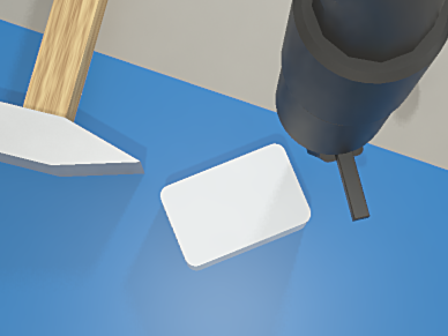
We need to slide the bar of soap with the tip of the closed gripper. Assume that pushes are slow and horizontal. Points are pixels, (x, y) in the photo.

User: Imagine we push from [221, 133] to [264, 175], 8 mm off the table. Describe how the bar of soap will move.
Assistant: It slides, and turns clockwise by about 25° (seen from above).
